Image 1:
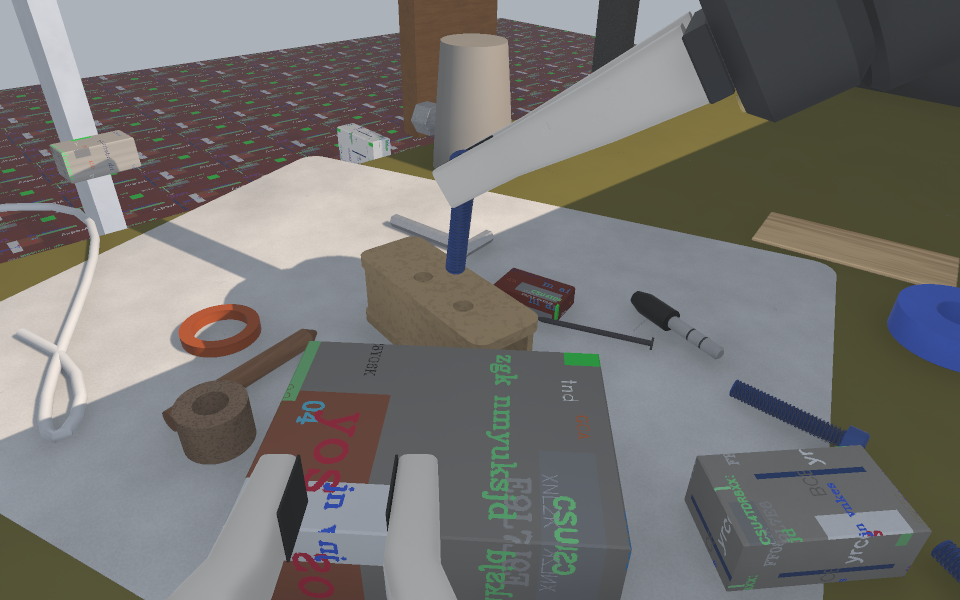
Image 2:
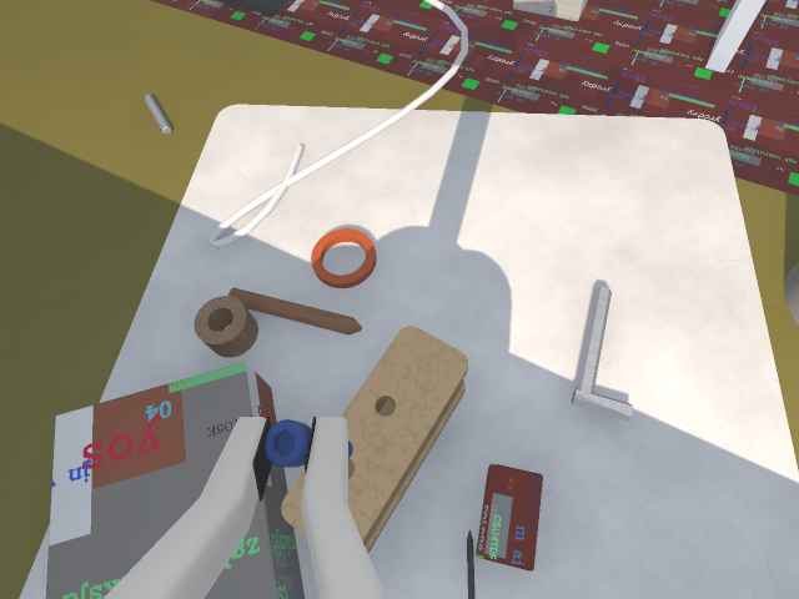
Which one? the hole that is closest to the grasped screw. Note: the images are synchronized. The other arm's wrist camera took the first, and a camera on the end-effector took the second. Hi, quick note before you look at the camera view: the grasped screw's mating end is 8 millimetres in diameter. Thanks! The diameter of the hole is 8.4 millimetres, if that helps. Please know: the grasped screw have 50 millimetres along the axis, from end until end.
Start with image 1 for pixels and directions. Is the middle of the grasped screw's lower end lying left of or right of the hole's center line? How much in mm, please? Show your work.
Tip at (455, 268), hole at (463, 305)
Gap along the axis ≈ 15.4 mm
Pushed straight in, it lands at (455, 301)
Its miss has a component of 8.0 px left
Scale that way ≈ 2.45 px/mm
Offset = 8.0 / 2.45 = 3.3 mm
=> 3.3 mm left

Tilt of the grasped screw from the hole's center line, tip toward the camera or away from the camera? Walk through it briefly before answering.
Tip at (455, 268)
20 mm back along its center line: (459, 228)
If it were straight, that would be at (454, 223)
The difference has a component of 4.1 px toward the camera
At about 1.17 px/mm, that's 4.1 / 1.17 = 3.5 mm
Its tail end leans asin(3.5 / 20) = 10° that way, so its tip points away from the camera
=> Away

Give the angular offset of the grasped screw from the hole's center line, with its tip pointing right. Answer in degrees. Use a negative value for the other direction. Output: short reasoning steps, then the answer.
Tip at (455, 268)
20 mm back along its center line: (459, 228)
If it were straight, that would be at (454, 223)
The difference has a component of 4.7 px right
At about 2.64 px/mm, that's 4.7 / 2.64 = 1.8 mm
Its tail end leans asin(1.8 / 20) = 5° that way, so its tip points left
=> -5

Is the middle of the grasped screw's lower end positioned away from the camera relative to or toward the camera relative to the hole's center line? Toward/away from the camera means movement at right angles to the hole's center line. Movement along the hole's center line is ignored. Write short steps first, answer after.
Image 1: tip at (455, 268), hole at (463, 305)
Image 2: tip at (342, 449), hole at (343, 469)
Let g be the gap along the axis, d the offset away from image 1's camera, and s the offset to the right in image 1
s ≈ -3.3 mm
In image 1 it looks 14.8 mm out along the axis: 0.84 g + 0.55 d = 14.8
In image 2 it looks -4.7 mm across the axis (down is positive): -0.86 d + 0.5 s = -4.7
Solving: g = 15.3 mm, d = 3.5 mm
=> Away
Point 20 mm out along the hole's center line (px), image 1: (463, 262)
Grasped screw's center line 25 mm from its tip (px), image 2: (317, 446)
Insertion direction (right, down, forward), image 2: [0.08, 0.46, 0.88]
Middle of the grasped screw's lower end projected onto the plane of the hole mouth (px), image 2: (349, 457)

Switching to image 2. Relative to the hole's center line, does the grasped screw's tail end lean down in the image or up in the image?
Down

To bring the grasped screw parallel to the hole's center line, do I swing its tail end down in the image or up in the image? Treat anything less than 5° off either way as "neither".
Up
